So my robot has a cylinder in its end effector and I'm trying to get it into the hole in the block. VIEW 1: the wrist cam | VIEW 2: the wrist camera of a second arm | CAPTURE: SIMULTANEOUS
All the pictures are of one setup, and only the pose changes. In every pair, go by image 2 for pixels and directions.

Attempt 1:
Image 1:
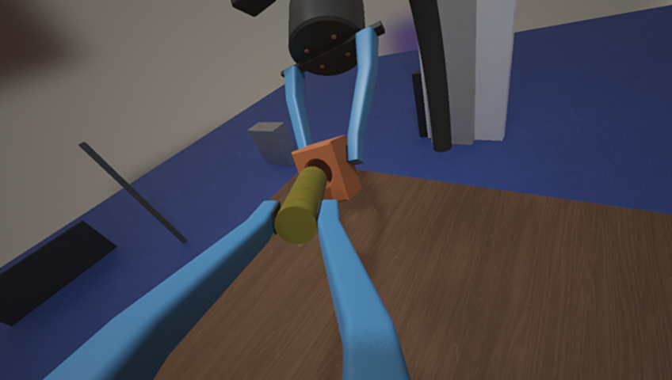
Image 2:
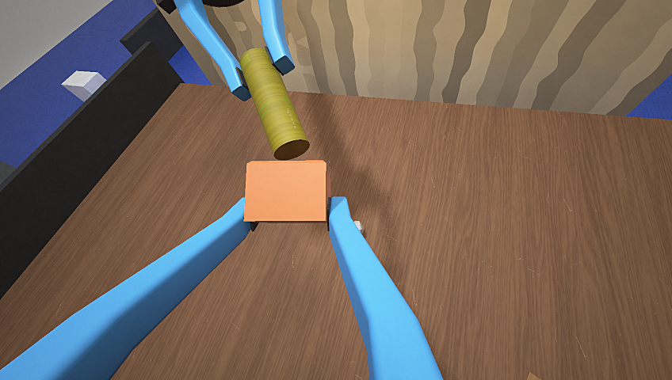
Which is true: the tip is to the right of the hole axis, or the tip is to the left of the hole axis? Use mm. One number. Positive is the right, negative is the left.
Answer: -1.8
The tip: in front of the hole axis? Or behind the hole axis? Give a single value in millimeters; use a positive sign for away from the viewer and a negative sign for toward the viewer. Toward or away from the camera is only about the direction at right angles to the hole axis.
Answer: 1.5
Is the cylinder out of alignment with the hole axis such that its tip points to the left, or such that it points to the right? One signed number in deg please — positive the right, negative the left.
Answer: 21
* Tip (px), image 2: [292, 150]

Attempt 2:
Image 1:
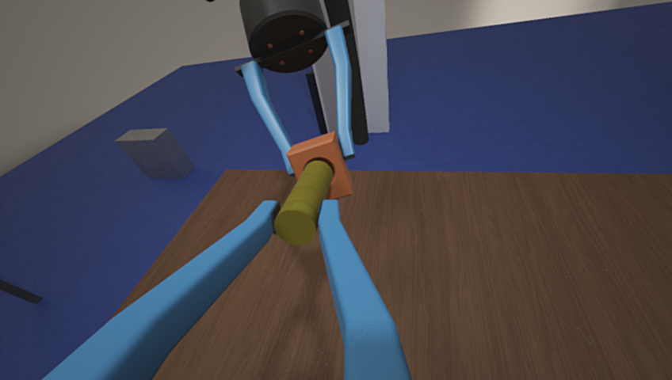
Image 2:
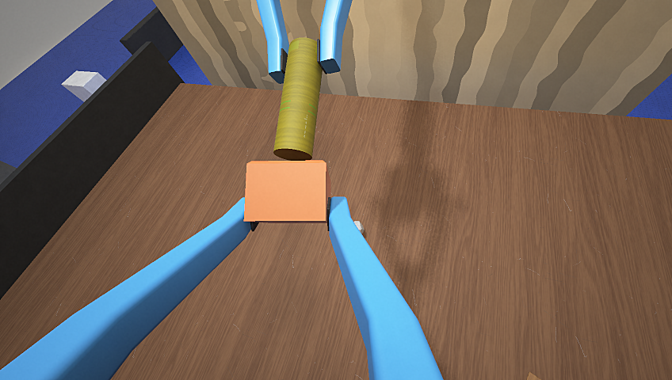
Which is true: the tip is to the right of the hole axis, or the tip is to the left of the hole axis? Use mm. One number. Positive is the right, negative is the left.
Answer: -1.2
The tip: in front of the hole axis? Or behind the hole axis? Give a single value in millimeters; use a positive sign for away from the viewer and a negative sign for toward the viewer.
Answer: -2.1
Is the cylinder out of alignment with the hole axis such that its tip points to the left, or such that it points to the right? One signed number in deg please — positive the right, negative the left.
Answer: -6
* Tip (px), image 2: [292, 155]

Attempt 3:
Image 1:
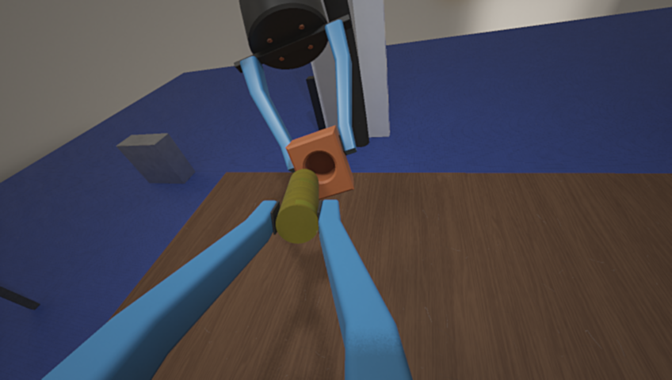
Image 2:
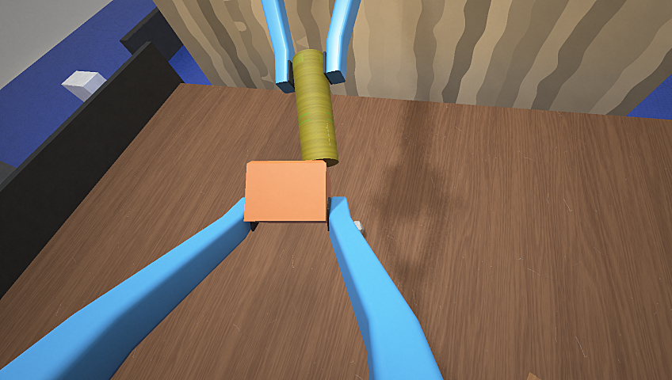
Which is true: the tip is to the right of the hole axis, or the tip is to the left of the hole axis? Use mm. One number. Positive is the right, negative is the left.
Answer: 16.8
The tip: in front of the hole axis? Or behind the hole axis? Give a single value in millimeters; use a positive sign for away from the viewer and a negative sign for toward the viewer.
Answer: 4.6
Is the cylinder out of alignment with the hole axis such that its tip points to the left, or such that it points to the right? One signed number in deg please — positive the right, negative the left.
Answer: 6
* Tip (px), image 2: [320, 163]

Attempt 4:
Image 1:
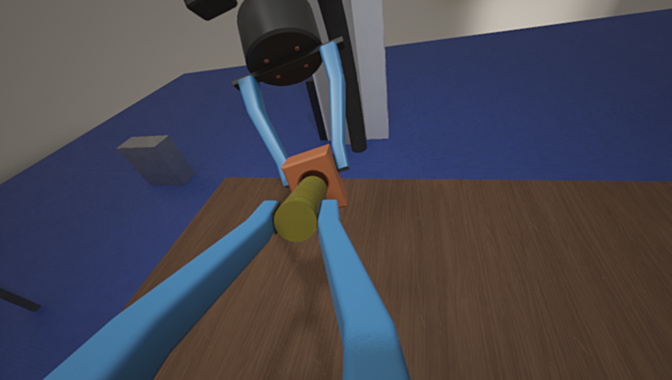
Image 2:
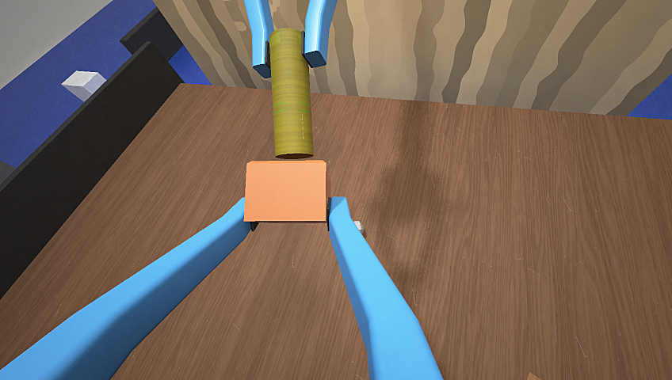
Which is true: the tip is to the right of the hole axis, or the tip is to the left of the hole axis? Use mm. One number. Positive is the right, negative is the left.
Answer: -0.1
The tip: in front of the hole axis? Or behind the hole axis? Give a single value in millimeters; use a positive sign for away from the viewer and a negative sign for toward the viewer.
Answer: 0.5
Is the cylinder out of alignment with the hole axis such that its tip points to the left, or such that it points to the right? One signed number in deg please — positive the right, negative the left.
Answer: 4
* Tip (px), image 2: [294, 156]
